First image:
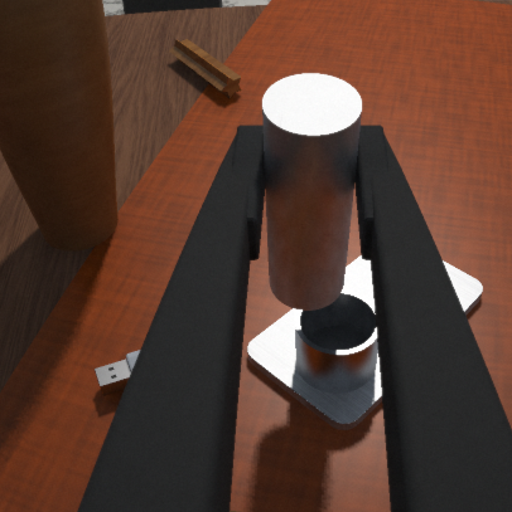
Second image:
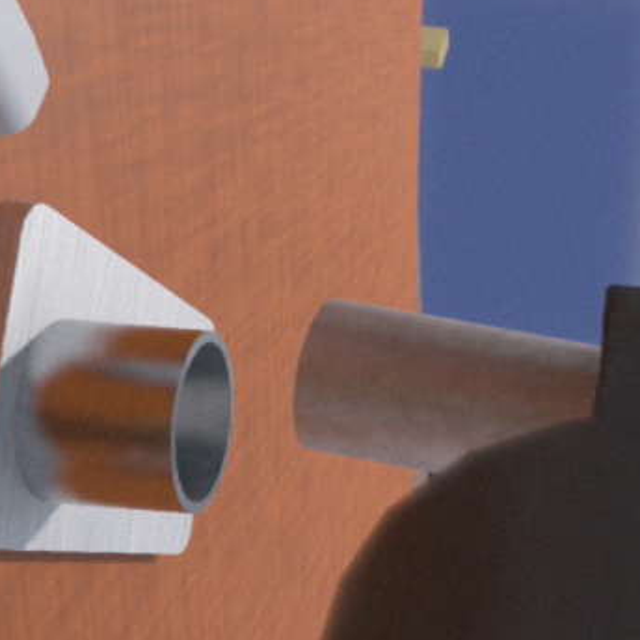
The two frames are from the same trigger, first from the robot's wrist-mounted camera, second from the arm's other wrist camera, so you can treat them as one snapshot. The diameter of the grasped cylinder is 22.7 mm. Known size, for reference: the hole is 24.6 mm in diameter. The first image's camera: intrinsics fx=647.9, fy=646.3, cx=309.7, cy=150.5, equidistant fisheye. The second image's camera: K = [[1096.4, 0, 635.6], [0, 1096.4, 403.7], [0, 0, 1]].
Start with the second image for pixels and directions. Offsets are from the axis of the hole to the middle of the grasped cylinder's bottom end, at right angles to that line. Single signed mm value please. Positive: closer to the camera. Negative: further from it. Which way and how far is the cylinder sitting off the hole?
5.0
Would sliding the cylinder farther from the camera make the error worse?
No
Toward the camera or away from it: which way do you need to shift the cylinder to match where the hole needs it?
Away
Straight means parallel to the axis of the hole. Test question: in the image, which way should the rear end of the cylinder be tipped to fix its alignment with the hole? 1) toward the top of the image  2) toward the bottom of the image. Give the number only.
1
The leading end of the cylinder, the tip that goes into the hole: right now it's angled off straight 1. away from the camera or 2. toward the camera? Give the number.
1
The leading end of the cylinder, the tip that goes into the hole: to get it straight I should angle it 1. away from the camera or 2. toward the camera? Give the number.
2
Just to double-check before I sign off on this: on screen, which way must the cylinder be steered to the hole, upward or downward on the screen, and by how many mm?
Downward, 8.7 mm
